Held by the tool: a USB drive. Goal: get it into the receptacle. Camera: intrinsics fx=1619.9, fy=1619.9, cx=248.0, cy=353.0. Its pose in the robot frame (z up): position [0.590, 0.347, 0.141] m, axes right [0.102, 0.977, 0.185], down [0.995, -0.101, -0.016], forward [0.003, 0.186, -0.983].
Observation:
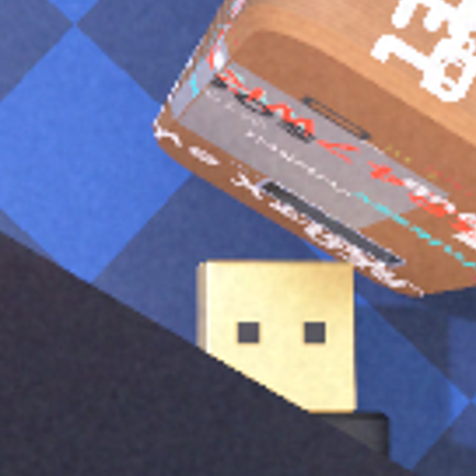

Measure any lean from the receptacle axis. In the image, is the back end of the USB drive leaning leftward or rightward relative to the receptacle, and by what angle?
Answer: Rightward, 29.8°
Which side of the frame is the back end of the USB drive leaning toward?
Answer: Right
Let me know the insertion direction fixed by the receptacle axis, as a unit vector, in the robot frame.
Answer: [-0.81, 0.58, 0.00]
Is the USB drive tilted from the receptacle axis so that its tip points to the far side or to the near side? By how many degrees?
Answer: 4.6 degrees to the near side
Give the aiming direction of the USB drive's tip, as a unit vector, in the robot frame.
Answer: [-1.00, 0.10, -0.01]
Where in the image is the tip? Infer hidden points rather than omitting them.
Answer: (275, 262)
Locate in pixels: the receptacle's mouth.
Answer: (330, 223)
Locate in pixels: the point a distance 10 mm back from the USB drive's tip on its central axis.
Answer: (276, 387)
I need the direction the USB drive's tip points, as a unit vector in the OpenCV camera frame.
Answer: [-0.01, -1.00, 0.02]
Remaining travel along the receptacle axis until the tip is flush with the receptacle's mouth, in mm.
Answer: 5.0 mm
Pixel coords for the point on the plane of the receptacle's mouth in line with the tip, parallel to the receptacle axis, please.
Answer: (305, 209)
